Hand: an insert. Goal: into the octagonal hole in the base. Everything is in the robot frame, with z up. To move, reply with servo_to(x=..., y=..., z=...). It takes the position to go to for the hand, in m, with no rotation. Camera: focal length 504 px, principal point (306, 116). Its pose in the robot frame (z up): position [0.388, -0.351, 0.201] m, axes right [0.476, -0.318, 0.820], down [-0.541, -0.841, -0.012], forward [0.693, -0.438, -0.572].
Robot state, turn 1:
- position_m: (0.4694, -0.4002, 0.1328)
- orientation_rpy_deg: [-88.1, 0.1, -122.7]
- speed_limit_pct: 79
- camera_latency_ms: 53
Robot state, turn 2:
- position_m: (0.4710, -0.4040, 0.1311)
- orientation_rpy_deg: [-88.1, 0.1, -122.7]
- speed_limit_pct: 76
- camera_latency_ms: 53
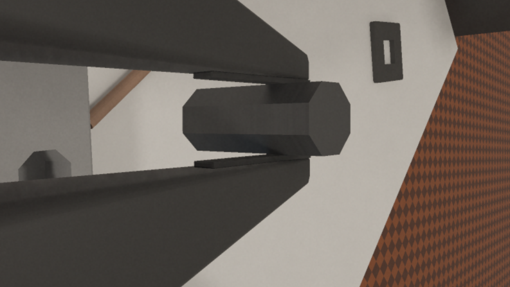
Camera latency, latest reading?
53 ms
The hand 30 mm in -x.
servo_to(x=0.4410, y=-0.4040, z=0.1311)
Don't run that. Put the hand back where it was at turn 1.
servo_to(x=0.4694, y=-0.4002, z=0.1328)
